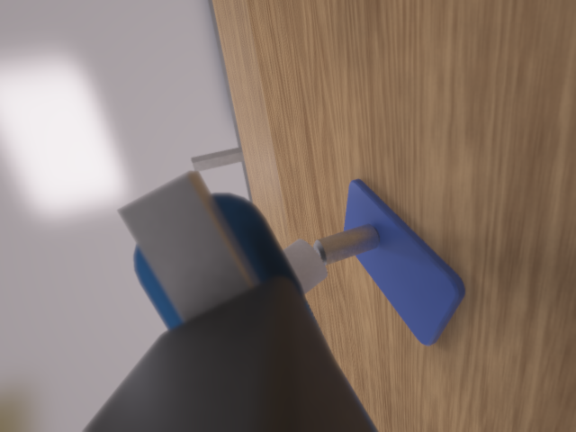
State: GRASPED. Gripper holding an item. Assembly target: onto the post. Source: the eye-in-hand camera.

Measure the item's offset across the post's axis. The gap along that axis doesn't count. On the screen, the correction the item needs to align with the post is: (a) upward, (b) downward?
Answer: (a) upward
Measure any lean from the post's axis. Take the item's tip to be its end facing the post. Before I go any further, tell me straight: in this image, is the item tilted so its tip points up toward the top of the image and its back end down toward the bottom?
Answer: Yes
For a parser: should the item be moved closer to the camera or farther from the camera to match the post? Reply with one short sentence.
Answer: It should be moved farther from the camera.
